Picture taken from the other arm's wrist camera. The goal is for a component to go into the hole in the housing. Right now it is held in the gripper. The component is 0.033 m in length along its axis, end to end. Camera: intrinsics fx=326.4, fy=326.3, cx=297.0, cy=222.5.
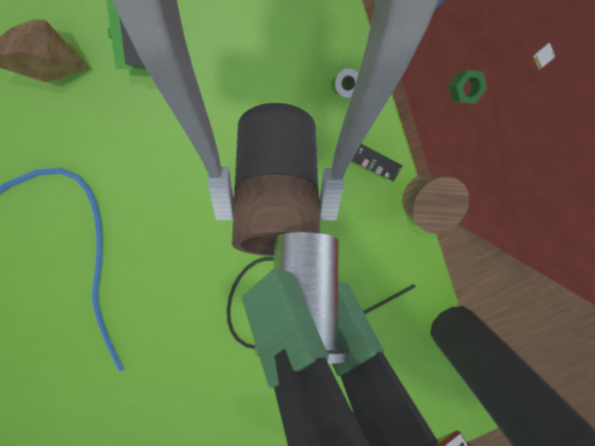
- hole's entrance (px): (276, 245)
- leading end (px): (307, 240)
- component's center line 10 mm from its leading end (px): (305, 272)
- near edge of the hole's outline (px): (274, 234)
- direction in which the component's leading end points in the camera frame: [0.05, -0.96, 0.26]
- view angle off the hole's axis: 75°
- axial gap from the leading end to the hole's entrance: 2.3 mm
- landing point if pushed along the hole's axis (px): (307, 232)
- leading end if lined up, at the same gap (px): (276, 251)
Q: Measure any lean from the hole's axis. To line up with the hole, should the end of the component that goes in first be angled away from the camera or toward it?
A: away
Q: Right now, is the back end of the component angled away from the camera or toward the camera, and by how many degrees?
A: Away from the camera, 4 degrees
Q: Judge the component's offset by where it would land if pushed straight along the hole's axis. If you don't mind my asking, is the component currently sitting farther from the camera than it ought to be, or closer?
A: closer
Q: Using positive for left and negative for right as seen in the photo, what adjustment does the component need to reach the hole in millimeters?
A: +10.0 mm
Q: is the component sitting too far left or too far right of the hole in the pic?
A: too far right
